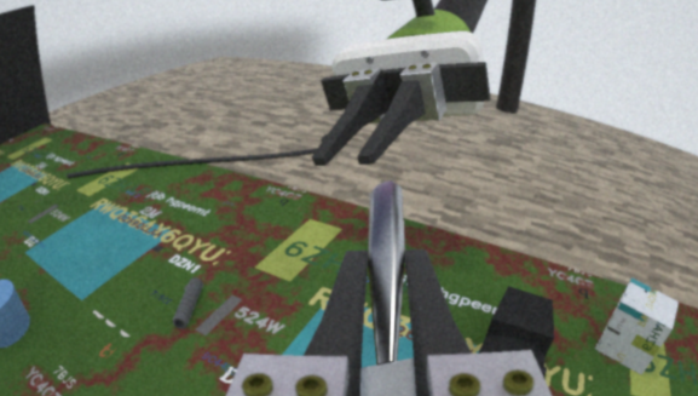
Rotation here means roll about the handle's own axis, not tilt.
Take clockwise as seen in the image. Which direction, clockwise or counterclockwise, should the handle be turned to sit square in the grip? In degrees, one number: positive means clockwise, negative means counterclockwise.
+23.1

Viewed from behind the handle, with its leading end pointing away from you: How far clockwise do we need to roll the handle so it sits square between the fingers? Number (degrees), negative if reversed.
+23.1

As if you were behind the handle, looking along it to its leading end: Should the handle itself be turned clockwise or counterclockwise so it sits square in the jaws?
Clockwise
